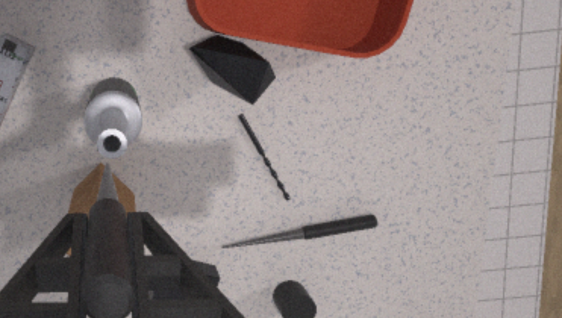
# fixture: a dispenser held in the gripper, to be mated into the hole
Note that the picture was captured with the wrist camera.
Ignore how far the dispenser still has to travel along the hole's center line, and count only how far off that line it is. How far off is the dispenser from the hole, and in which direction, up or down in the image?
3.9 mm up
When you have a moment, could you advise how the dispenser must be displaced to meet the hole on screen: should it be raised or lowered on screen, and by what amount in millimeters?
Lowered, 3.9 mm
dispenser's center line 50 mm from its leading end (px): (107, 218)
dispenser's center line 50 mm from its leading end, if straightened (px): (103, 220)
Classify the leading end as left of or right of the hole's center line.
left
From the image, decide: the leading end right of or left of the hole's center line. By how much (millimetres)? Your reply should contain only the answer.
left, 0.9 mm
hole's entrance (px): (111, 143)
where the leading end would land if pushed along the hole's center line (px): (109, 133)
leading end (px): (107, 165)
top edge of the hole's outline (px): (112, 135)
